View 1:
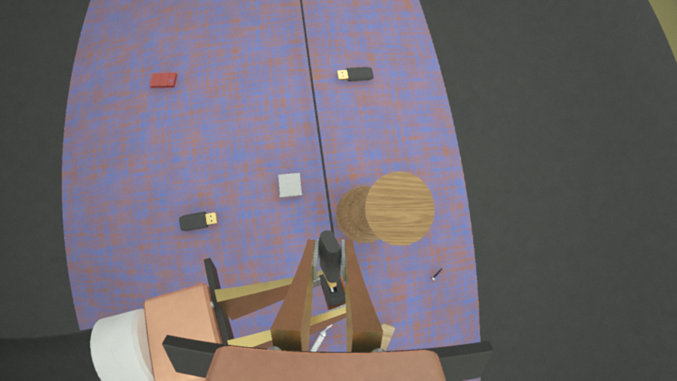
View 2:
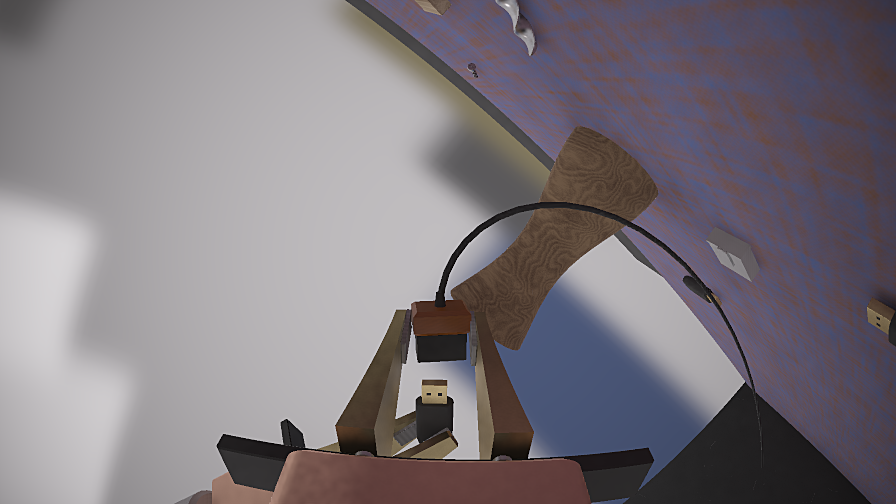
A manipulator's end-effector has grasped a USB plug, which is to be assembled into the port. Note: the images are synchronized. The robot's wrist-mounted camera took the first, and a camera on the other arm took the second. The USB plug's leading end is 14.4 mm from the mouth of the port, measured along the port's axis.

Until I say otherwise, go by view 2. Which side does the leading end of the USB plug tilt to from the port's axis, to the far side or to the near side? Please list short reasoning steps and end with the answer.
Leading end at (434, 382)
30 mm back along its center line: (434, 425)
If it were straight, that would be at (434, 432)
The difference has a component of 5.7 px to the far side
At about 1.16 px/mm, that's 5.7 / 1.16 = 4.9 mm
Its rear end leans asin(4.9 / 30) = 9° that way, so its leading end points to the near side
=> near side
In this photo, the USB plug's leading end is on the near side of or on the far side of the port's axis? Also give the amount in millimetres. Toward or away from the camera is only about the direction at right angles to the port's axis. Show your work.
View 2: leading end at (434, 382), port at (440, 354)
View 1: leading end at (329, 279), port at (332, 285)
Let g be the gap along the axis, d the offset away from view 2's camera, and s the offset to the right in view 2
s ≈ -2.7 mm
In view 2 it looks 13.0 mm out along the axis: 0.89 g - 0.45 d = 13.0
In view 1 it looks -0.1 mm across the axis (right is positive): 1.0 d - 0.06 s = -0.1
Solving: g = 14.5 mm, d = -0.3 mm
=> 0.3 mm to the near side
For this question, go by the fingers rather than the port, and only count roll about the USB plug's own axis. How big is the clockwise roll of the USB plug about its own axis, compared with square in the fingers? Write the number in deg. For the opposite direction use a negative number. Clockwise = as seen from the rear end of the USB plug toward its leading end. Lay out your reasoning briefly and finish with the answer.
Across its leading end, its midline runs from (421, 381) to (447, 382)
Square in the fingers, that would run from (422, 385) to (446, 379)
So it's rolled about 24° counterclockwise
=> -24
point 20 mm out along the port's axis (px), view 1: (327, 272)
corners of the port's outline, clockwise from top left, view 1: (326, 278), (333, 276), (337, 291), (330, 293)
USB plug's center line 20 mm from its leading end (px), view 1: (329, 264)
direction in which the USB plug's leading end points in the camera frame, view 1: [-0.02, 0.70, 0.71]
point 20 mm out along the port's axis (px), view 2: (440, 391)
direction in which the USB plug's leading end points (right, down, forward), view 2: [0.02, -0.93, -0.37]
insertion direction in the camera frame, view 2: [0.01, -0.98, -0.22]
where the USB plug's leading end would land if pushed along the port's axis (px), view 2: (434, 355)
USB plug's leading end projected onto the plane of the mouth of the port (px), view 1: (333, 288)
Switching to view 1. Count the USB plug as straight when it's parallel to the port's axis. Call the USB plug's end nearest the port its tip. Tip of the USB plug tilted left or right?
Left
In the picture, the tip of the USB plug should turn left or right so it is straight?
right
